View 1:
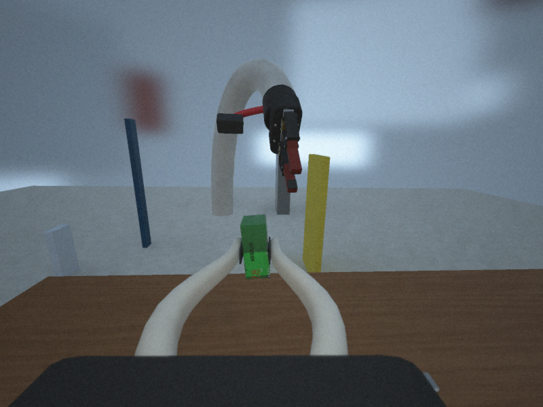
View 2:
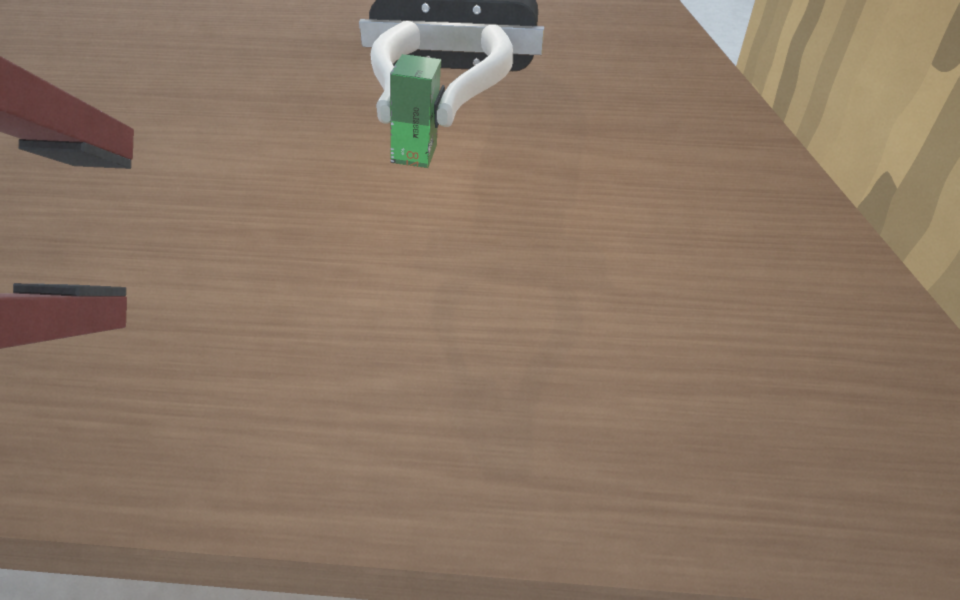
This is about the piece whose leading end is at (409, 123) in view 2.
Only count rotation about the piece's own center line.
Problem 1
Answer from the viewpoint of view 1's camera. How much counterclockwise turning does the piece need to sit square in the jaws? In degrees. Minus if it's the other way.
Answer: -5
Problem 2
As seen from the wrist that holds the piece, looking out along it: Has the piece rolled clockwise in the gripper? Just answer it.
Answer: no
